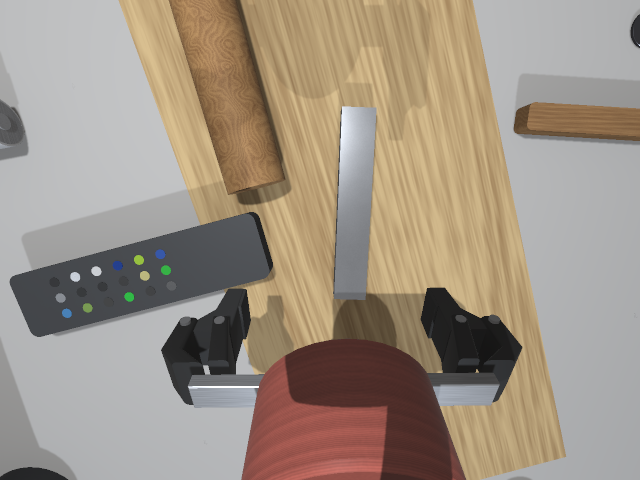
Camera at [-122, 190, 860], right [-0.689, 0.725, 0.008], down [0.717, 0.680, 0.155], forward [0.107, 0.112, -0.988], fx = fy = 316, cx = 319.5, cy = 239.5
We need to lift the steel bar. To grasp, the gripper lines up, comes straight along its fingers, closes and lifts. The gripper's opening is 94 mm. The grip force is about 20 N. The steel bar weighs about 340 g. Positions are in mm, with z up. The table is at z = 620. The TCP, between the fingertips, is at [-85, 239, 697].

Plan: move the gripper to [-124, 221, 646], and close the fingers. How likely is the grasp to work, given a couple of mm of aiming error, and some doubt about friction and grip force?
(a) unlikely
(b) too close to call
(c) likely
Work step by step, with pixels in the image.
Open fingertips: [282, 220] and [420, 220]
Their height above the table: 26 mm
Way in: clear.
Between the pads: nothing. They close 9 mm short of it.
Answer: a

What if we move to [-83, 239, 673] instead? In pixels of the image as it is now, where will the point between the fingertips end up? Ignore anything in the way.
[331, 292]

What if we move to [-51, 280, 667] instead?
[341, 365]

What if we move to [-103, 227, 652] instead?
[337, 249]
